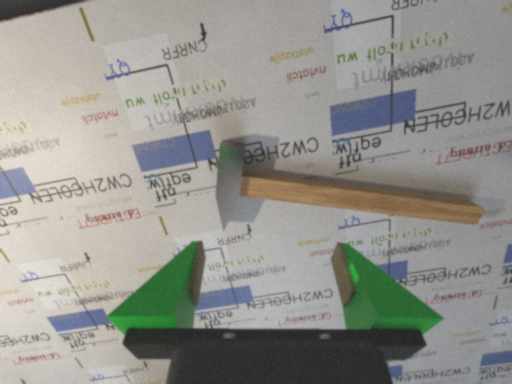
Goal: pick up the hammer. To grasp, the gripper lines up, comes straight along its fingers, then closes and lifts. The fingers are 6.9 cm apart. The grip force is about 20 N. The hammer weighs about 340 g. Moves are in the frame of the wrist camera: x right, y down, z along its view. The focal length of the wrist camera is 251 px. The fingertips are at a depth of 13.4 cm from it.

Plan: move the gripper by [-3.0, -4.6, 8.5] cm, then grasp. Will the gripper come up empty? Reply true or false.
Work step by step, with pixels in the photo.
Open fingertips: [190, 173] and [269, 175]
Their height above the table: 3.6 cm
Way in: clear.
Between the pads: nothing. They close 1.1 cm short of it.
Answer: true

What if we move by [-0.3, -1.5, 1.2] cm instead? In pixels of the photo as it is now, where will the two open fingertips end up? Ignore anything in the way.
[202, 218] and [321, 220]

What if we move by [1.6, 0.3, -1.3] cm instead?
[233, 262] and [375, 263]
